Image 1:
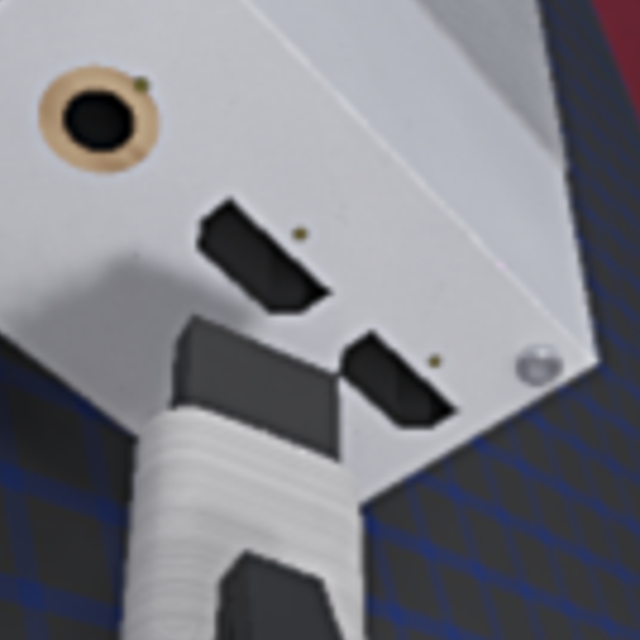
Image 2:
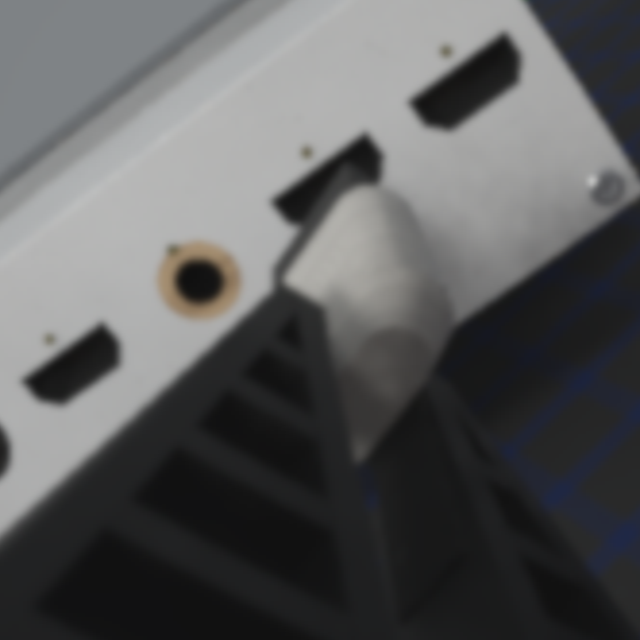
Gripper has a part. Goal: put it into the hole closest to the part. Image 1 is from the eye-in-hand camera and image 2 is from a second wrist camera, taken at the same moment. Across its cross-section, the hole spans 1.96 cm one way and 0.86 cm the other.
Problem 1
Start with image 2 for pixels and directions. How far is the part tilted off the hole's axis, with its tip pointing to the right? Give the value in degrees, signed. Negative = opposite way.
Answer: 0
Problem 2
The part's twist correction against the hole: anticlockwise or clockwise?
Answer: The twist correction is clockwise.
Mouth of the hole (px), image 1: [257, 264]
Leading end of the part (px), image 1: [251, 366]
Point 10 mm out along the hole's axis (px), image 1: [256, 316]
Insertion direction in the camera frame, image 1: [0.02, -0.79, 0.62]
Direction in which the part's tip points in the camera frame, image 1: [0.02, -0.79, 0.61]
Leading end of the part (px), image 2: [331, 230]
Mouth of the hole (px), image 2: [332, 186]
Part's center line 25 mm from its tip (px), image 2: [344, 297]
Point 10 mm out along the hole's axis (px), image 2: [336, 205]
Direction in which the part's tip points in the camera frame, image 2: [-0.01, -0.30, 0.95]
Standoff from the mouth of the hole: 20.7 mm
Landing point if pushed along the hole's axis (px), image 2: [323, 188]
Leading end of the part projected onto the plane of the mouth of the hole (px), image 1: [253, 255]
